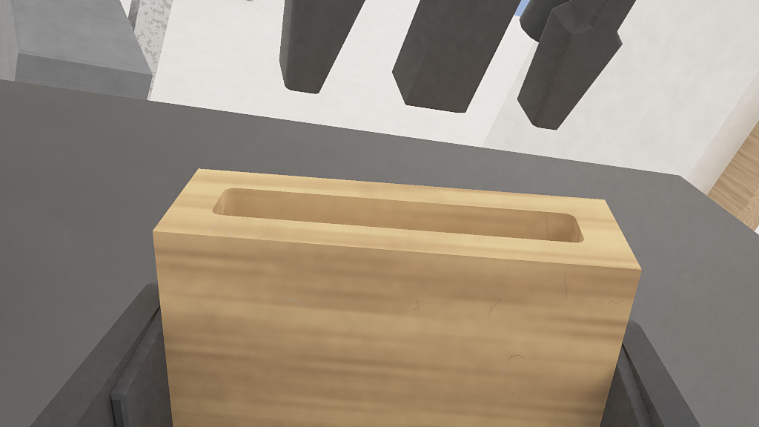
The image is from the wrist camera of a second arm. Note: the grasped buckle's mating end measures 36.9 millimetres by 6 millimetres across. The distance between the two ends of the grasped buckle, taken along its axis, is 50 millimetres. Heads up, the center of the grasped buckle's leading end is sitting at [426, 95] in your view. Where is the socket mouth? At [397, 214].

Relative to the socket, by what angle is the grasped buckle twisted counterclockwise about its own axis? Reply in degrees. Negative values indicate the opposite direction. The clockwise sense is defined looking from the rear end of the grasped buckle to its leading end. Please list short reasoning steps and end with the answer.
Across its leading end, its midline runs from [281, 72] to [549, 115]
Matched to the socket, that would run from [283, 45] to [561, 143]
So it's rolled about 20° counterclockwise
So: 20

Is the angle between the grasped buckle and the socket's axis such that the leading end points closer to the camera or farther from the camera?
Farther

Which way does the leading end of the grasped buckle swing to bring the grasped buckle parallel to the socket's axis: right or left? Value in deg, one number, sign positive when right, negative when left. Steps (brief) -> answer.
Leading end at [426, 95]
10 mm back along its center line: [461, 16]
If it were straight, that would be at [435, 4]
The difference has a component of 27.3 px right
At about 9.64 px/mm, that's 27.3 / 9.64 = 2.8 mm
Its rear end leans asin(2.8 / 10) = 16° that way, so its leading end points left
So: 16

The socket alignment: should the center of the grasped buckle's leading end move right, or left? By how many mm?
2.0 mm left

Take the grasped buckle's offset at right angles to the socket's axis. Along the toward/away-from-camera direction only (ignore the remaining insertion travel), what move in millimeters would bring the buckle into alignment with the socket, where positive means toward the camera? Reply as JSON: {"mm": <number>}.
{"mm": 11.6}

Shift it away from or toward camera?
Toward
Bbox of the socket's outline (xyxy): [209, 187, 586, 243]
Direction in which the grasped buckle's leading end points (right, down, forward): [-0.32, 0.71, 0.63]
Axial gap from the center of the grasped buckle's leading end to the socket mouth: 9.2 mm
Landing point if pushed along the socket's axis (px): [419, 171]
